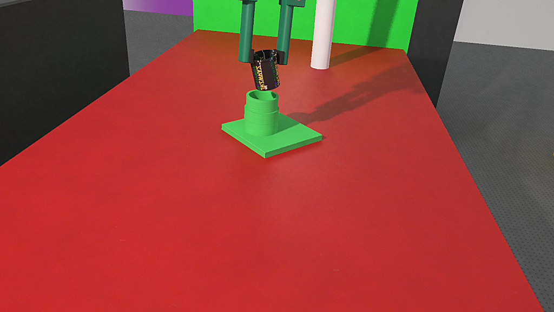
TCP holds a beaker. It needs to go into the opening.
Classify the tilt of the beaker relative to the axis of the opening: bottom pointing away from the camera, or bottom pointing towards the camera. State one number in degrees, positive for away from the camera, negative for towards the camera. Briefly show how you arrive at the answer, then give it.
If it were straight, the beaker would be seen about 71° from end-on
It's seen about 67° from end-on
Its rear end leans 71 - 67 = 4° towards the camera, so its bottom points away from the camera
Final answer: 4
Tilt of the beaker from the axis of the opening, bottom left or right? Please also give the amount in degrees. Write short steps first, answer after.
Bottom at [267, 85]
30 mm back along its center line: [264, 64]
If it were straight, that would be at [269, 63]
The difference has a component of 4.9 px left
At about 0.76 px/mm, that's 4.9 / 0.76 = 6.4 mm
Its rear end leans asin(6.4 / 30) = 12° that way, so its bottom points right
Final answer: right, 12°
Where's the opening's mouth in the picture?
[262, 95]
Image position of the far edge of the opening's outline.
[262, 90]
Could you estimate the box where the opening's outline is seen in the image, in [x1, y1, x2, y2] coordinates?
[248, 90, 276, 99]
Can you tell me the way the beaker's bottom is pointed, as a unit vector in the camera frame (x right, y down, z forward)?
[0.15, 0.83, 0.54]
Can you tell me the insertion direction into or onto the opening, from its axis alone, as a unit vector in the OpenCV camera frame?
[-0.07, 0.88, 0.47]
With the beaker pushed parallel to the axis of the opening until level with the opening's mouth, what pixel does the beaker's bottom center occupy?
[266, 99]
